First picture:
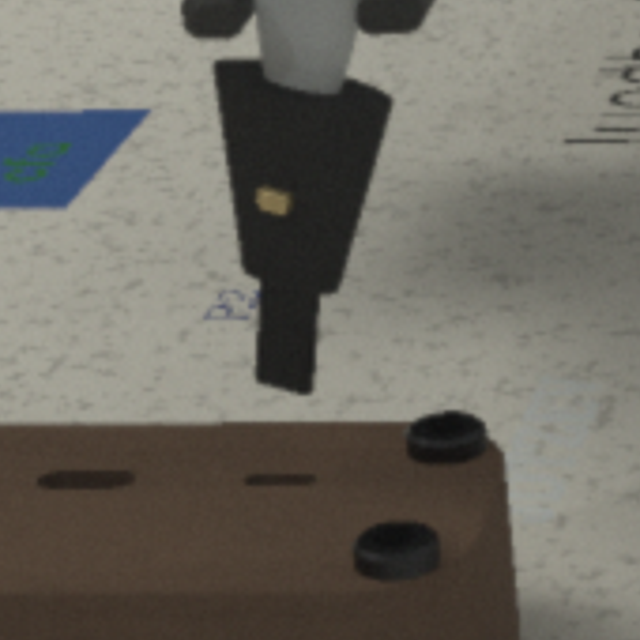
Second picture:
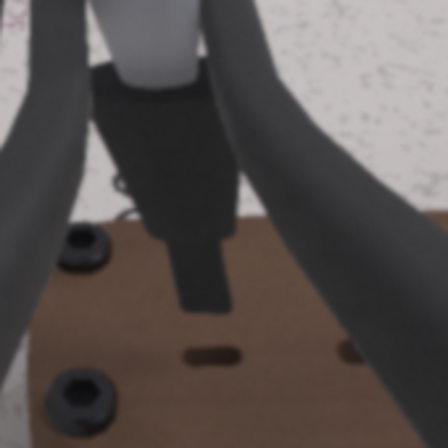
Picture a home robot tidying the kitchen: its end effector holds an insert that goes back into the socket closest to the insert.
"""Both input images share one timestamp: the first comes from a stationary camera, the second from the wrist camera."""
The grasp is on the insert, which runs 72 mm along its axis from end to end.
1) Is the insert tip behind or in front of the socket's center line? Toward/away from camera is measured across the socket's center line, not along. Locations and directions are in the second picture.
in front

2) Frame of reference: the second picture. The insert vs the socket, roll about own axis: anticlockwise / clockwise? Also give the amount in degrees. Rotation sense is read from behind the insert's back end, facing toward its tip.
16.2° clockwise

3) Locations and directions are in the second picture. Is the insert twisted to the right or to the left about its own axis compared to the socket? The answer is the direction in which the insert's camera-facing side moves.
left

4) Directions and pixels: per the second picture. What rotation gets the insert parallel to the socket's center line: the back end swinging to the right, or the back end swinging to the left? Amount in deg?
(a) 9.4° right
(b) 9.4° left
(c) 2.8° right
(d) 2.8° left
a

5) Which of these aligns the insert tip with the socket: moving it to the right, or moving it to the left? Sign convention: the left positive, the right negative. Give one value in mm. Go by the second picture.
-0.6
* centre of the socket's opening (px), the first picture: (281, 479)
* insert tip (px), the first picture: (284, 385)
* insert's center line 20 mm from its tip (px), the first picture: (297, 158)
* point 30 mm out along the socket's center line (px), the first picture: (240, 135)
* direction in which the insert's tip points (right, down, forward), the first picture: [-0.09, 0.91, 0.41]
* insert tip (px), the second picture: (206, 307)
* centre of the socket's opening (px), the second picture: (211, 356)
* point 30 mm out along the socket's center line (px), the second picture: (215, 102)
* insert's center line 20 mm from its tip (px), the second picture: (171, 137)
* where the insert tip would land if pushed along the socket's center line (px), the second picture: (205, 368)
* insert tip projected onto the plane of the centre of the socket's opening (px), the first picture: (294, 471)
